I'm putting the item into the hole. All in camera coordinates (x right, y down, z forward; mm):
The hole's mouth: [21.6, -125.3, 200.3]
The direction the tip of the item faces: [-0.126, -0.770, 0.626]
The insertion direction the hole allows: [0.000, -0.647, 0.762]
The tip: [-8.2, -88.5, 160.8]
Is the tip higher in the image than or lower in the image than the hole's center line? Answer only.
lower
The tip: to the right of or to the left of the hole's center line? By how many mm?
30 mm left
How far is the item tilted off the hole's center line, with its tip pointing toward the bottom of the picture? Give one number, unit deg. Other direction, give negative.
-11
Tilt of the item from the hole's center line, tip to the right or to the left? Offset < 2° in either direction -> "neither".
left
